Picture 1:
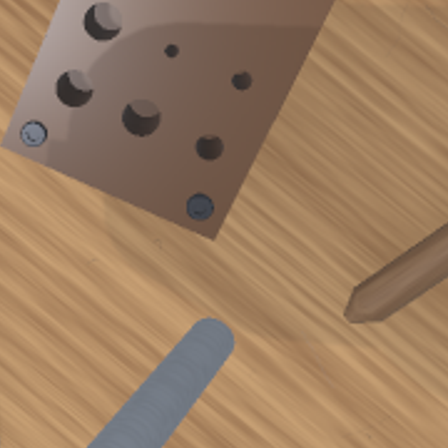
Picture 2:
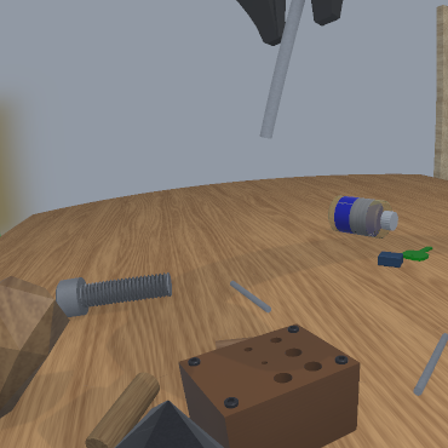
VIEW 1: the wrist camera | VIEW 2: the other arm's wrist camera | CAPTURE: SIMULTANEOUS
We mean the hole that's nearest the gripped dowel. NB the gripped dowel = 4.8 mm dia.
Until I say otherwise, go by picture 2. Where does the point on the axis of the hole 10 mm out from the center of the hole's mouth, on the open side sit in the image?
(274, 320)

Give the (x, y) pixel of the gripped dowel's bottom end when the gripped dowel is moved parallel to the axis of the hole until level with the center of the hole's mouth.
(275, 340)

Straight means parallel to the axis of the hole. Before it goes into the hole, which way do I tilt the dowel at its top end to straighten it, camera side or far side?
Far side

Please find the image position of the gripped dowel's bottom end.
(265, 136)

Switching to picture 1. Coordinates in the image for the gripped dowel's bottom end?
(212, 339)

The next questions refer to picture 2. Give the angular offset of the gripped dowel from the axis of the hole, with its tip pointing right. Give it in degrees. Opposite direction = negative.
-13

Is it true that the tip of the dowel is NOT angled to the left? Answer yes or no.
no

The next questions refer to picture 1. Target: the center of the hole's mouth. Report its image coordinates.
(209, 147)

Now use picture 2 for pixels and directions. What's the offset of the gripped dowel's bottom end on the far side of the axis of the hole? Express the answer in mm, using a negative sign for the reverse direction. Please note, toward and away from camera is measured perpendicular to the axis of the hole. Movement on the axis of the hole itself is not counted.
-0.1

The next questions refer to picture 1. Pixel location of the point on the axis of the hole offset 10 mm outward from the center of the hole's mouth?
(209, 159)

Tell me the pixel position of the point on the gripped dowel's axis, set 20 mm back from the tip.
(145, 421)

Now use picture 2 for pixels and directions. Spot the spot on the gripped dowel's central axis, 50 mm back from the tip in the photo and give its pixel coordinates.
(294, 14)

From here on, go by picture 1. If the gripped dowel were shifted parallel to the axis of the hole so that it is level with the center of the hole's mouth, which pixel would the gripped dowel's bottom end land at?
(210, 146)

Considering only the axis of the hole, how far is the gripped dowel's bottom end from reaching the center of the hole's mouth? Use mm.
89.2 mm

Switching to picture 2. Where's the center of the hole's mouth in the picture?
(276, 340)

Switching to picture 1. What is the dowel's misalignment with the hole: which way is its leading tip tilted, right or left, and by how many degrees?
Right, 17 degrees
